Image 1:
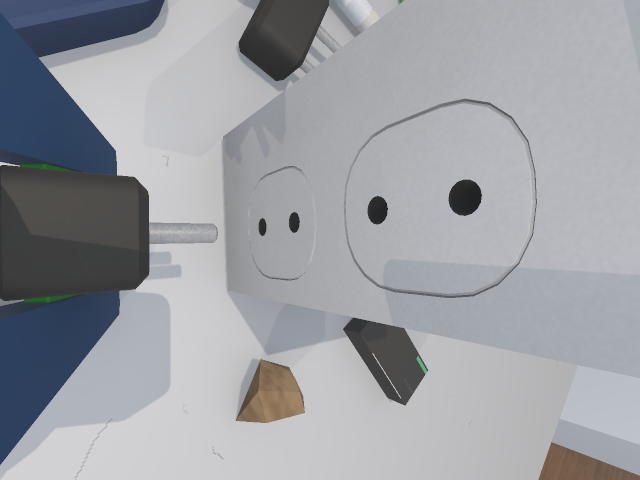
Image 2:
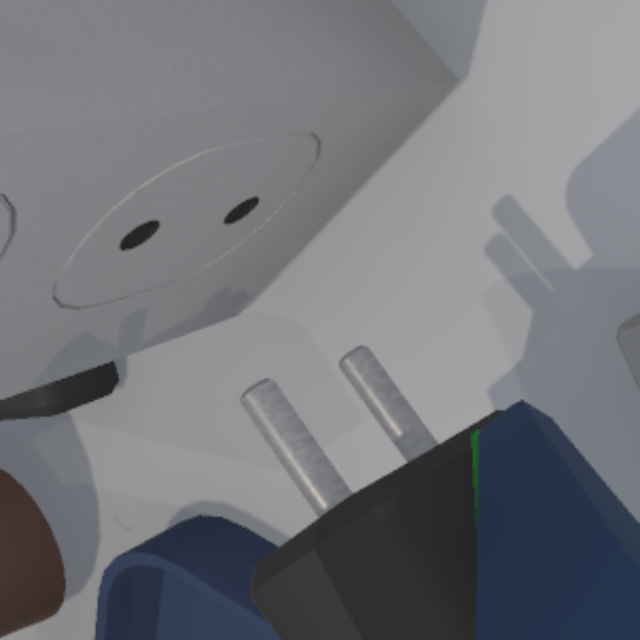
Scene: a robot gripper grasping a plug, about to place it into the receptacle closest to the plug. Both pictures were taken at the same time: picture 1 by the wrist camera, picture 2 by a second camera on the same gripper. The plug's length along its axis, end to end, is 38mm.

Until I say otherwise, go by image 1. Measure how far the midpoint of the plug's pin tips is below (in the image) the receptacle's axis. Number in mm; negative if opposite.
+2.2

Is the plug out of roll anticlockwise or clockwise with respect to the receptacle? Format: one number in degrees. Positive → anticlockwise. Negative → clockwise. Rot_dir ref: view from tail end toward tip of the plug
-3

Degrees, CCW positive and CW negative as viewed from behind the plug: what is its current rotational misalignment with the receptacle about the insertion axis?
-3°

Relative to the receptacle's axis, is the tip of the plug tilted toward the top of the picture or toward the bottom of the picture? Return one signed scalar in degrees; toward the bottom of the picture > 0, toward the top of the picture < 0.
+1

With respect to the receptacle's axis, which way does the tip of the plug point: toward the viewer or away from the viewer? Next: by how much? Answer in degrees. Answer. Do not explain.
3 degrees away

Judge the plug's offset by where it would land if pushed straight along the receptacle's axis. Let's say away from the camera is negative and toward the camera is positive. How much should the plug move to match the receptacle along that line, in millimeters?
-2.1 mm
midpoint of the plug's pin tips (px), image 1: x=199, y=233
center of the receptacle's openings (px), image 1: x=277, y=224
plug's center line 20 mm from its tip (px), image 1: x=107, y=233
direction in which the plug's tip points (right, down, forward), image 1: [0.78, -0.01, 0.63]
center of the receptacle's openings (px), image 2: x=193, y=222
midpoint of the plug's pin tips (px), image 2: x=306, y=369
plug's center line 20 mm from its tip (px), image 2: x=408, y=513
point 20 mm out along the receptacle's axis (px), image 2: x=288, y=354
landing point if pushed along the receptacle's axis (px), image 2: x=192, y=213
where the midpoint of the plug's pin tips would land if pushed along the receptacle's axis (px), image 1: x=280, y=232
